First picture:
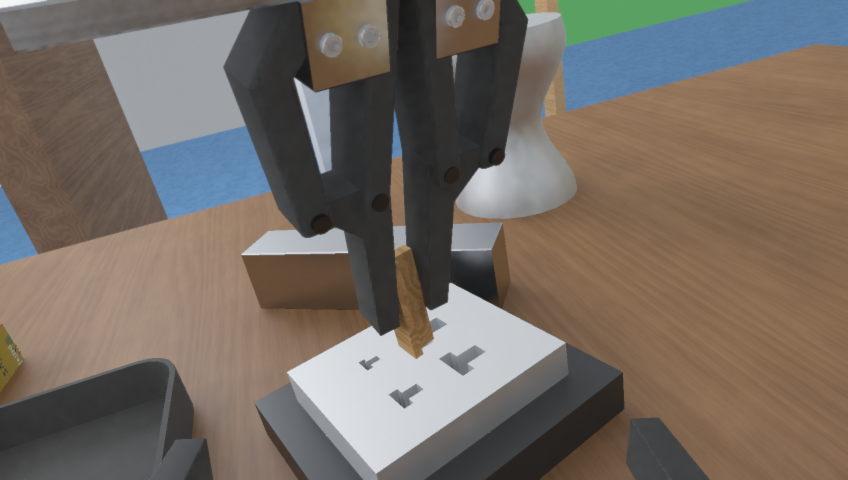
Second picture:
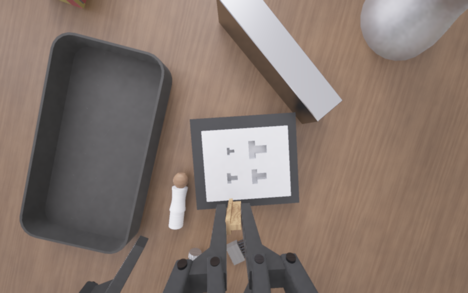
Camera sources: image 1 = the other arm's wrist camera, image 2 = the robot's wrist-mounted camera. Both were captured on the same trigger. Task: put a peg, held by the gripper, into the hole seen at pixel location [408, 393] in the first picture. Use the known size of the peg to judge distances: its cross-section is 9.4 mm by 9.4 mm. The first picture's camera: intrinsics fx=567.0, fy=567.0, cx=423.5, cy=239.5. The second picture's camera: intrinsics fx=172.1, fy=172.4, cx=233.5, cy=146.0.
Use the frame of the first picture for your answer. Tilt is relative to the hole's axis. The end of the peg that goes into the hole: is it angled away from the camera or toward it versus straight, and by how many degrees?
Away from the camera, 4.0°
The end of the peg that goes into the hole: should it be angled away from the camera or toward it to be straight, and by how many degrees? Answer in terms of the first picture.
Toward the camera, 4.0°
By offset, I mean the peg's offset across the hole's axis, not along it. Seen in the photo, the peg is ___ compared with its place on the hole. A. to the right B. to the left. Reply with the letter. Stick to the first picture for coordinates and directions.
A
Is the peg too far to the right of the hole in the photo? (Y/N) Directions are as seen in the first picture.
Y
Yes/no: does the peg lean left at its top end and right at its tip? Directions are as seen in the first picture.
yes
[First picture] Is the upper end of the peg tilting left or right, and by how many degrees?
Left, 1.9 degrees
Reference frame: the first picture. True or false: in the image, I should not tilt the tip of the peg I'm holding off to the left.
False
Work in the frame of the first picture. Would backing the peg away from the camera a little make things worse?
No
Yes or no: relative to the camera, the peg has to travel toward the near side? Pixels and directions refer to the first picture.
No
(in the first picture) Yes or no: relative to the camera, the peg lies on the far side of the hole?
No
